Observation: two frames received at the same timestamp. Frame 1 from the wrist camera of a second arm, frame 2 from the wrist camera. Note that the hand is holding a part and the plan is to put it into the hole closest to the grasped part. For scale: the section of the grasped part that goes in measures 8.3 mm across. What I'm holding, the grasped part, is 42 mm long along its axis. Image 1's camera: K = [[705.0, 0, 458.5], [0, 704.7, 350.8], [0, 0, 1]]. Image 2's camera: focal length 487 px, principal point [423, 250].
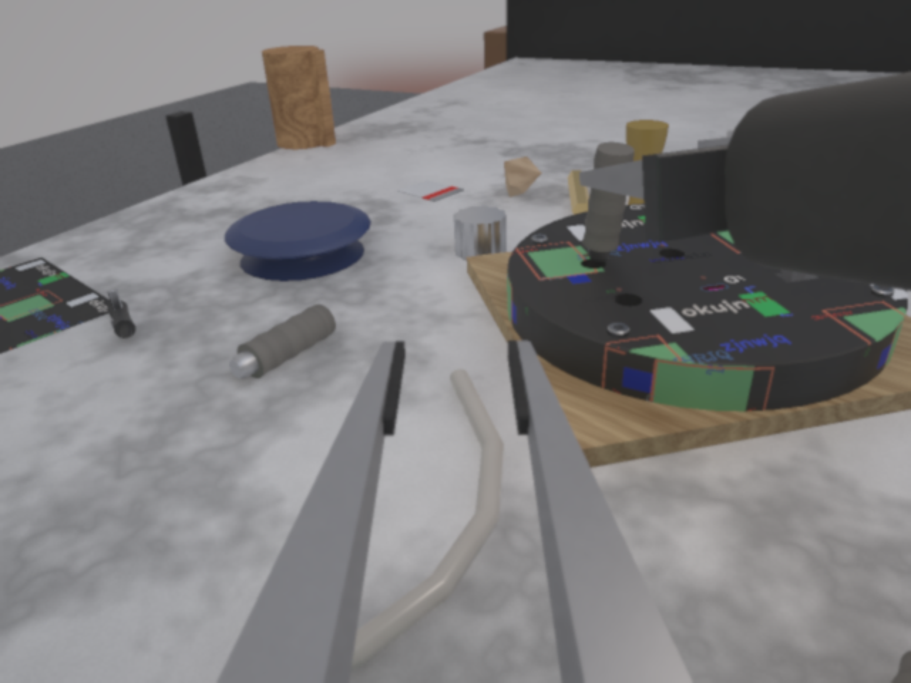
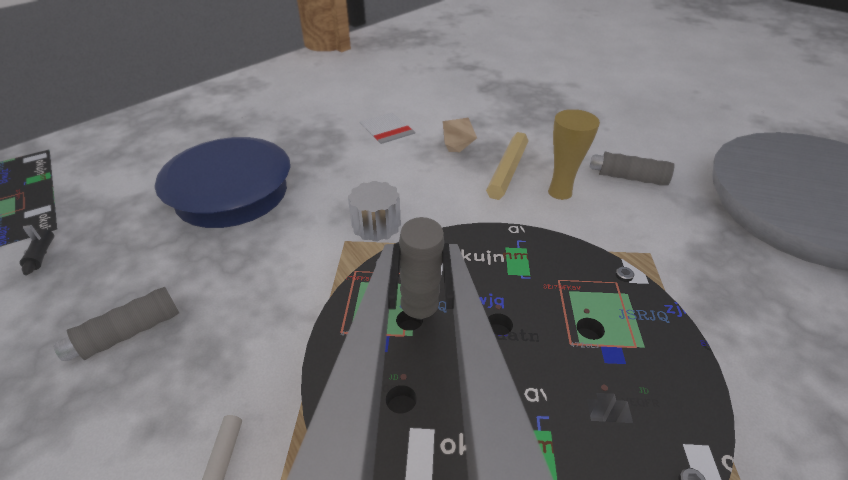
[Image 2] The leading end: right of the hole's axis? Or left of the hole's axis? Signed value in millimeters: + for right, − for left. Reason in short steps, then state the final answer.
Leading end at [419, 311], hole at [409, 319]
Gap along the axis ≈ 0.6 mm
Pushed straight in, it lands at [419, 312]
Its miss has a component of 10.0 px right
Scale that way ≈ 2.85 px/mm
Offset = 10.0 / 2.85 = 3.5 mm
So: 3.5
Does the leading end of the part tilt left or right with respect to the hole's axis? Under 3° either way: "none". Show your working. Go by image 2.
Leading end at [419, 311]
30 mm back along its center line: [421, 258]
If it were straight, that would be at [418, 249]
The difference has a component of 2.4 px right
At about 3.24 px/mm, that's 2.4 / 3.24 = 0.7 mm
Its top leans asin(0.7 / 30) = 1° that way, so its leading end points left
So: none
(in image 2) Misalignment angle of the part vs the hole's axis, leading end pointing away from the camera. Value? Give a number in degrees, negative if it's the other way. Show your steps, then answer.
If it were straight, the part would be seen about 40° from end-on
It's seen about 33° from end-on
Its top leans 40 - 33 = 7° closer to the camera, so its leading end points farther from the camera
So: 7
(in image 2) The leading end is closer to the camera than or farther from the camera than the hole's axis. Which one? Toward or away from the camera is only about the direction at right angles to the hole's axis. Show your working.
Image 2: leading end at [419, 311], hole at [409, 319]
Image 1: leading end at [597, 257], hole at [593, 263]
Let g be the gap along the axis, d the offset away from image 2's camera, and s the offset to the right in image 2
s ≈ 3.5 mm
In image 2 it looks 2.7 mm out along the axis: 0.62 g + 0.78 d - 0.01 s = 2.7
In image 1 it looks 2.3 mm out along the axis: 0.91 g + 0.35 d + 0.2 s = 2.3
Solving: g = 0.6 mm, d = 3.0 mm
So: Farther
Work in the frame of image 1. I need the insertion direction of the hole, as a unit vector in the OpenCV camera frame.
[0.04, 0.86, 0.51]
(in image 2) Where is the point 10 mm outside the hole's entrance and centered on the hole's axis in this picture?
[408, 301]
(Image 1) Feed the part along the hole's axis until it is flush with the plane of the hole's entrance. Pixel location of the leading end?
[597, 259]
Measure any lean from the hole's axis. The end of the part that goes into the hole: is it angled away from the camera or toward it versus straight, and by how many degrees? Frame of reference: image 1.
Away from the camera, 5°
